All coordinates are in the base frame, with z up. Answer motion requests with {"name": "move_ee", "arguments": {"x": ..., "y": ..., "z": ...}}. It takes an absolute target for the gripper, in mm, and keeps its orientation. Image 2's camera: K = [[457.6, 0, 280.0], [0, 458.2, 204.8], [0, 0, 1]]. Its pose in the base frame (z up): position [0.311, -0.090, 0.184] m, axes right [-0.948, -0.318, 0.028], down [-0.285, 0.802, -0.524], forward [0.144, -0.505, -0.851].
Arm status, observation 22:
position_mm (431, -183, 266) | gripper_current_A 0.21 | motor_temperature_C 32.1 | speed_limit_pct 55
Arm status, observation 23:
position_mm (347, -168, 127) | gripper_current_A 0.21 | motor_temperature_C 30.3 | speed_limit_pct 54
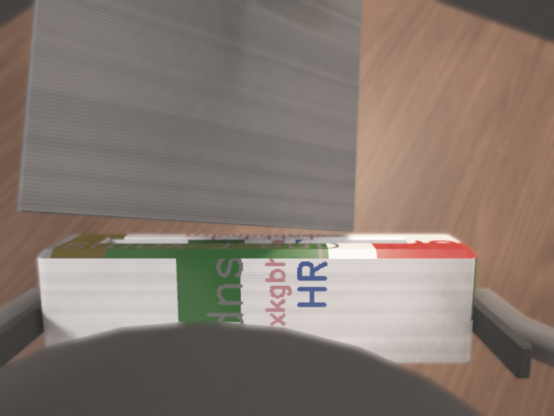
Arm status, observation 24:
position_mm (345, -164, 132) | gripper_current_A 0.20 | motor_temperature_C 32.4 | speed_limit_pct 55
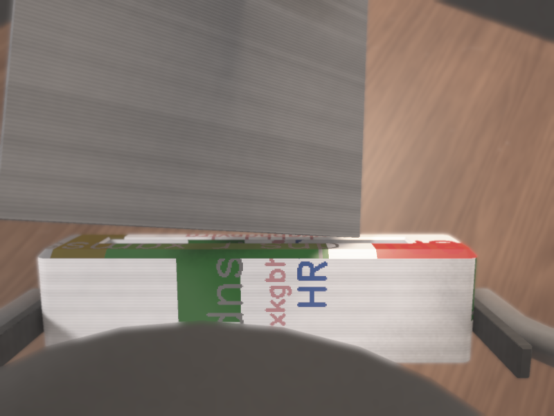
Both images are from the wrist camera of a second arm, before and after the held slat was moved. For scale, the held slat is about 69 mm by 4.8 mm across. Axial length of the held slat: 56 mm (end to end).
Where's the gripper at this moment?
(345, -164, 132)
